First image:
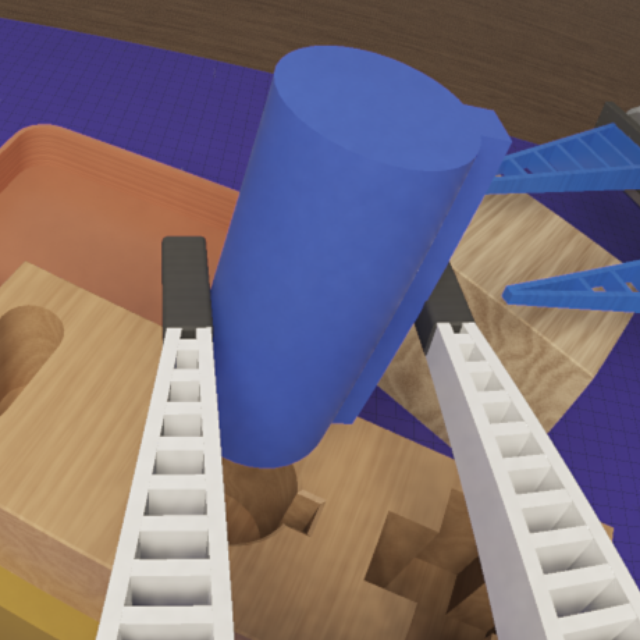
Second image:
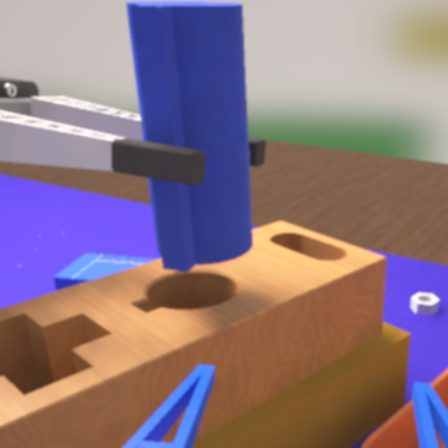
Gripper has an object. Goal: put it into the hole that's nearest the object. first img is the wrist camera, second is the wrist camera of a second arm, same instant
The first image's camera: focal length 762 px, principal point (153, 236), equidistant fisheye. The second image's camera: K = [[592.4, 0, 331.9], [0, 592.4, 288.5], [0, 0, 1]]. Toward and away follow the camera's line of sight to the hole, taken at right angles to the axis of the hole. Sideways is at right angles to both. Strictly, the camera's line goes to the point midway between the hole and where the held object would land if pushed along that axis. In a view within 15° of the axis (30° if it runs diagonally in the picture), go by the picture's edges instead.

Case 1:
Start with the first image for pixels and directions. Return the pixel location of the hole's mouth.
(228, 476)
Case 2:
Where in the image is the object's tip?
(255, 402)
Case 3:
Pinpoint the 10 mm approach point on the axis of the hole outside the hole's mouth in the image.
(237, 455)
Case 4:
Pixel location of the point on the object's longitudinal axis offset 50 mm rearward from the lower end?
(323, 244)
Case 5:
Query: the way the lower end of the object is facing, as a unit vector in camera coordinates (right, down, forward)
[-0.16, 0.73, 0.67]
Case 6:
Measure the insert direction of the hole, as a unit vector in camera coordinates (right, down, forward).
[-0.12, 0.73, 0.68]
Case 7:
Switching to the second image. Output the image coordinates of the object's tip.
(205, 244)
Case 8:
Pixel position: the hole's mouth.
(192, 288)
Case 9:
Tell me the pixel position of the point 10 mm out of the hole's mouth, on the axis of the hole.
(190, 264)
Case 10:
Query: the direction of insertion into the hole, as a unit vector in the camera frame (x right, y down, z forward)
[-0.02, 0.90, 0.43]
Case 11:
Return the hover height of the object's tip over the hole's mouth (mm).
20 mm
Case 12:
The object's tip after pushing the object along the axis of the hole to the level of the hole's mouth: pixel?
(209, 293)
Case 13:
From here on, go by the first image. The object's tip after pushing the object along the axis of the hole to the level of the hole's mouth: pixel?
(236, 447)
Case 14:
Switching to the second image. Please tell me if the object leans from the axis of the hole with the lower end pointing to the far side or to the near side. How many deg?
far side, 2 deg
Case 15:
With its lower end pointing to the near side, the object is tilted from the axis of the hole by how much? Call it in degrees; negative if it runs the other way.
-2
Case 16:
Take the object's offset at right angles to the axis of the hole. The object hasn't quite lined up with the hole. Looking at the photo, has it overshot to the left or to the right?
It has overshot to the right.
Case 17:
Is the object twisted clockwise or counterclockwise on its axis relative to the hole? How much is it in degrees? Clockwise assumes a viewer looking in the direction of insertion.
counterclockwise, 27 deg
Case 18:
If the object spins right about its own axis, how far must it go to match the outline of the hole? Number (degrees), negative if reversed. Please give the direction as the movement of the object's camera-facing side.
-27
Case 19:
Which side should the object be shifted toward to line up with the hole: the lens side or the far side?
the far side
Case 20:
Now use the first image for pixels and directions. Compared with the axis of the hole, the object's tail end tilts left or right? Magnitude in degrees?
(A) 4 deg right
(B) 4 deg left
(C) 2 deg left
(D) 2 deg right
D
